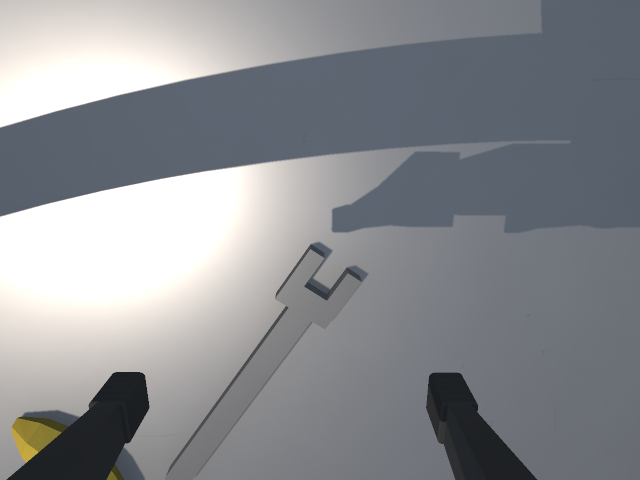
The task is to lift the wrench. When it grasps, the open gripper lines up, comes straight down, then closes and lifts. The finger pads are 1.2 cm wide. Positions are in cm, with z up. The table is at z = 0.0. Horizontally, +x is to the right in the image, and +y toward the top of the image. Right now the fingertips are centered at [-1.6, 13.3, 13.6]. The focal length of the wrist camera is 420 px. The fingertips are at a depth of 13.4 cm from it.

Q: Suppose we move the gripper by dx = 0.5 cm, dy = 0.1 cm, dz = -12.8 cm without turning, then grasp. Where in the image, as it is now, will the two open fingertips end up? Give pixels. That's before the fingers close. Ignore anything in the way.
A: [238, 254] and [384, 254]

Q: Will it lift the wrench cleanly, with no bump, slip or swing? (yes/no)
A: no

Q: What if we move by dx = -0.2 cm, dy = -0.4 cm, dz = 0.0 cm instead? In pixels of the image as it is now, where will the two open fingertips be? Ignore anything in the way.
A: [142, 401] and [419, 401]

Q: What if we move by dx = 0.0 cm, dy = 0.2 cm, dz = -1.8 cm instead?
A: [167, 354] and [414, 354]

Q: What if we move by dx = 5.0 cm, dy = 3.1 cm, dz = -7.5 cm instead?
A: [308, 232] and [498, 233]

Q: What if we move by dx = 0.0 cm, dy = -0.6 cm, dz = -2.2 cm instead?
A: [172, 367] and [411, 368]

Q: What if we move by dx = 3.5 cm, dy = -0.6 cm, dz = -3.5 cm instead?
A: [270, 348] and [491, 348]

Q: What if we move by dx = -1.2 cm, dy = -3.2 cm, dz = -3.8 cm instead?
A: [164, 396] and [371, 396]

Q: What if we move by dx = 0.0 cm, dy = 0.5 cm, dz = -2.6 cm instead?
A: [173, 334] and [411, 335]

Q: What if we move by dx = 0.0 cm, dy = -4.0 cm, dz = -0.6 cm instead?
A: [167, 475] and [414, 475]
